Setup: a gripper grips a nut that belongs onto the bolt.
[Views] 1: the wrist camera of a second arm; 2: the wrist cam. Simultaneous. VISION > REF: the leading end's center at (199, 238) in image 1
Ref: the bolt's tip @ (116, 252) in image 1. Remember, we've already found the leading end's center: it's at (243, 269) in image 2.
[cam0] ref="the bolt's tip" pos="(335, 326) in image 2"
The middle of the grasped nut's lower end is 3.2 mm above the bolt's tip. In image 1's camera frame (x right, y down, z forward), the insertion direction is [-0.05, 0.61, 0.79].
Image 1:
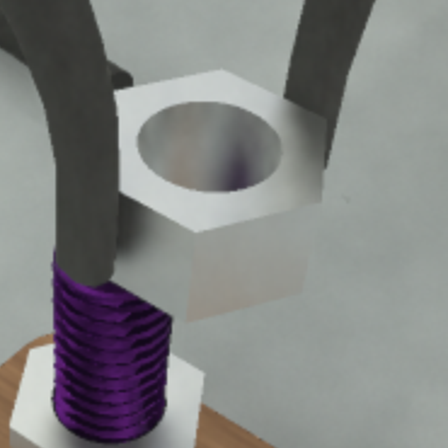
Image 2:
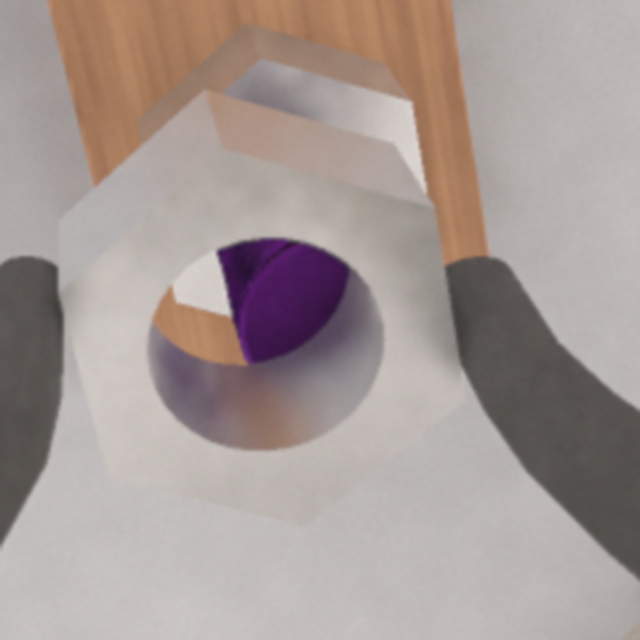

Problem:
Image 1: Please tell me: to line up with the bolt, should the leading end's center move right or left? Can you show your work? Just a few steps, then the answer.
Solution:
Leading end at (199, 238), bolt at (116, 252)
Gap along the axis ≈ 3.2 mm
Pushed straight on, it lands at (197, 254)
Its miss has a component of 80.6 px right
Scale that way ≈ 6.53 px/mm
Offset = 80.6 / 6.53 = 12.3 mm
Answer: Left
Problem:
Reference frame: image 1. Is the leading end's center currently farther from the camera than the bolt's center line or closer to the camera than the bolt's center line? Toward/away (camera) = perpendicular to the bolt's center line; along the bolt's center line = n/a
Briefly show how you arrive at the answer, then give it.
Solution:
Image 1: leading end at (199, 238), bolt at (116, 252)
Image 2: leading end at (243, 269), bolt at (335, 326)
Let g be the gap along the axis, d the offset away from image 1's camera, and s the offset to the right in image 1
s ≈ 12.3 mm
In image 1 it looks 2.7 mm out along the axis: 0.75 g + 0.66 d - 0.03 s = 2.7
In image 2 it looks -6.3 mm across the axis (right is positive): -0.9 d - 0.44 s = -6.3
Solving: g = 3.2 mm, d = 1.0 mm
Answer: Farther
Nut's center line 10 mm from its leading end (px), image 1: (205, 185)
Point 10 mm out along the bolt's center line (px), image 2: (352, 372)
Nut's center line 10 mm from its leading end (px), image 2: (256, 313)
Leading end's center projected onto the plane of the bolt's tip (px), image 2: (240, 256)
